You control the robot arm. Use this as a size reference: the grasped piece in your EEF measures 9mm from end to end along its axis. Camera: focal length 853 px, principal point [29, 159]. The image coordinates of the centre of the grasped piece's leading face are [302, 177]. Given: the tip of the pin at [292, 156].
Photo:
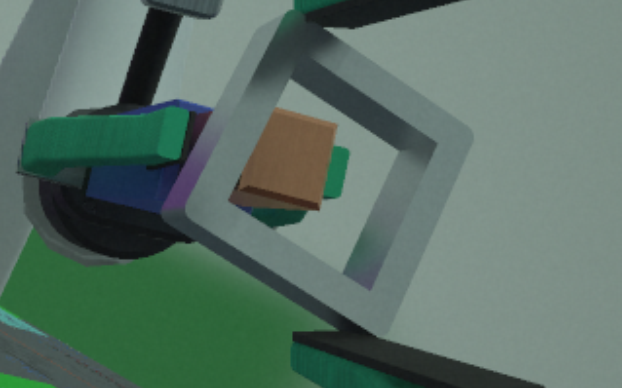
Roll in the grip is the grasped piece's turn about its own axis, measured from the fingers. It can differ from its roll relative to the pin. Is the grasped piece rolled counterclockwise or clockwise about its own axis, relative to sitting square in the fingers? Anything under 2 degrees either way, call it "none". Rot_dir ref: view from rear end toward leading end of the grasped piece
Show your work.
Across its leading end, its midline runs from [253, 277] to [349, 82]
Square in the fingers, that would run from [308, 293] to [297, 64]
So it's rolled about 31° clockwise
Final answer: Clockwise

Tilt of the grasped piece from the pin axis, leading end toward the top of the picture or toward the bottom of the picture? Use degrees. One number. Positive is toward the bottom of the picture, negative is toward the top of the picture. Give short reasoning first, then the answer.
Leading end at [302, 177]
10 mm back along its center line: [339, 170]
If it were straight, that would be at [338, 176]
The difference has a component of 6.3 px toward the top of the picture
At about 6.84 px/mm, that's 6.3 / 6.84 = 0.9 mm
Its rear end leans asin(0.9 / 10) = 5° that way, so its leading end points toward the bottom of the picture
Final answer: 5

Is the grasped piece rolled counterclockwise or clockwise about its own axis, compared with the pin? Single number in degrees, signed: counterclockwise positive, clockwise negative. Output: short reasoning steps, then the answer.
Across its leading end, its midline runs from [253, 277] to [349, 82]
Matched to the pin, that would run from [284, 290] to [320, 68]
So it's rolled about 18° clockwise
Final answer: -18

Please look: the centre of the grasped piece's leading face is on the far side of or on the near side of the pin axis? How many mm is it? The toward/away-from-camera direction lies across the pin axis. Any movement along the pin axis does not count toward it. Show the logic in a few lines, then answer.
Leading end at [302, 177], pin at [292, 156]
Gap along the axis ≈ 29.1 mm
Pushed straight on, it lands at [224, 178]
Its miss has a component of 68.2 px to the near side
Scale that way ≈ 4.8 px/mm
Offset = 68.2 / 4.8 = 14.2 mm
Final answer: 14.2 mm to the near side

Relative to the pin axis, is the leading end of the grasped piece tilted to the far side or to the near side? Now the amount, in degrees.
2 degrees to the near side

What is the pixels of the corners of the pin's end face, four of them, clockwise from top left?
[265, 109], [334, 128], [318, 203], [248, 185]

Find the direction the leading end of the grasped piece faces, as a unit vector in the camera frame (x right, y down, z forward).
[-0.23, 0.12, 0.97]

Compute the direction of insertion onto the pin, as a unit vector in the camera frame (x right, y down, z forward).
[-0.20, 0.03, 0.98]

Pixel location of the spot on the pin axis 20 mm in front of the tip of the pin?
[350, 153]
